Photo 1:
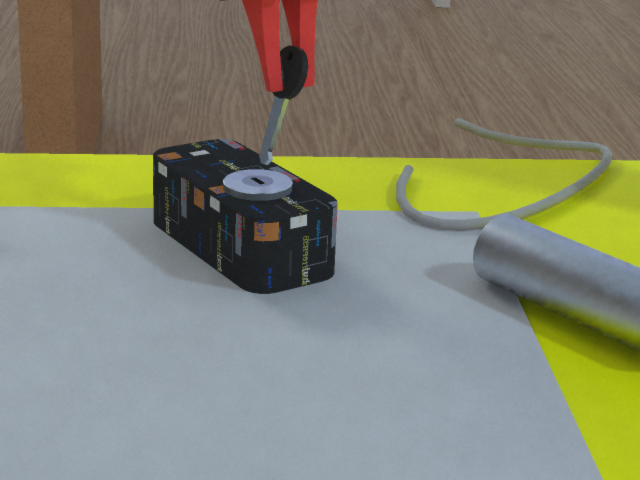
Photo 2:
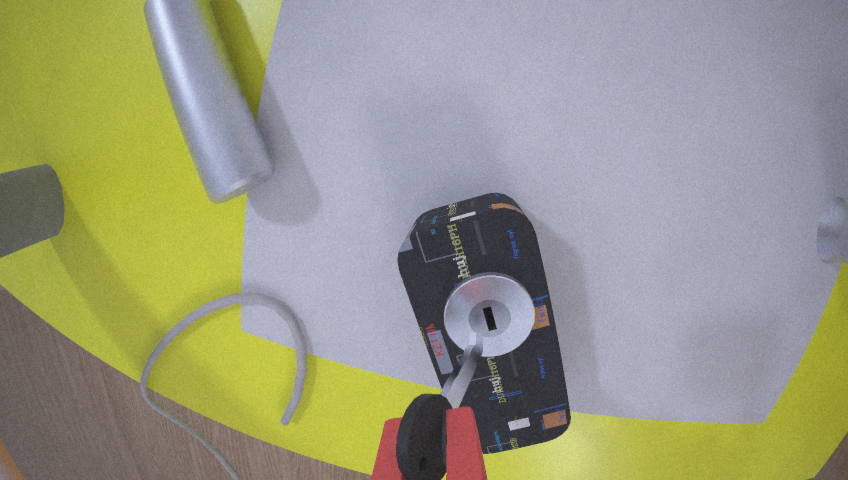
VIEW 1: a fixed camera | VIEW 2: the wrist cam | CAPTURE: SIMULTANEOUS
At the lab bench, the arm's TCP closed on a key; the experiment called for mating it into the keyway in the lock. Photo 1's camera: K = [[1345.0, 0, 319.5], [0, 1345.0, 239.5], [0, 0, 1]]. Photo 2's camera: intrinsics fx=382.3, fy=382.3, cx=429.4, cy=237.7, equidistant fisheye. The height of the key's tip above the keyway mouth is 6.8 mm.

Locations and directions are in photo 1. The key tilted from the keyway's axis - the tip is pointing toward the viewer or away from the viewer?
toward
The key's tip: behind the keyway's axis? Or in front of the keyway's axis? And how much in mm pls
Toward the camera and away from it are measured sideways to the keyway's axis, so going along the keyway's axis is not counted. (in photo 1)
behind, 3.9 mm
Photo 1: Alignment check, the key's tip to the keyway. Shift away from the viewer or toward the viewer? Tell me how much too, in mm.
toward, 3.9 mm
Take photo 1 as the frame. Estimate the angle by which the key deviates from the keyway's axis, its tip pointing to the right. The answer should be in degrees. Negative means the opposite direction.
-14
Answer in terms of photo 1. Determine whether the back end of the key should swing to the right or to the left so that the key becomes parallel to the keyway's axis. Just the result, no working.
left
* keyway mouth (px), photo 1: (257, 180)
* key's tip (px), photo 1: (264, 164)
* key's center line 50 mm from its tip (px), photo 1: (293, 56)
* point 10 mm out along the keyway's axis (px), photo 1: (258, 160)
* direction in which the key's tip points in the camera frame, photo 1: [-0.26, 0.96, 0.10]
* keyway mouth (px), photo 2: (489, 318)
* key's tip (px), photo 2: (479, 336)
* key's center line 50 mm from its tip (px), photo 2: (417, 463)
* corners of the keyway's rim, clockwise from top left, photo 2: (482, 308), (490, 306), (497, 329), (488, 331)
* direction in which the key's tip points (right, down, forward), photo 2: [0.38, -0.43, 0.82]
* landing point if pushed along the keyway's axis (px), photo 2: (478, 326)
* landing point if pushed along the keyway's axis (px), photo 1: (264, 178)
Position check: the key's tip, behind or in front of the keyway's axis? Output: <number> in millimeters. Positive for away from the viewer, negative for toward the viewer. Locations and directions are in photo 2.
2.6
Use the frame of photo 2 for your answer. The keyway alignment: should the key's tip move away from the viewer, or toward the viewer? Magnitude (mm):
toward, 2.6 mm
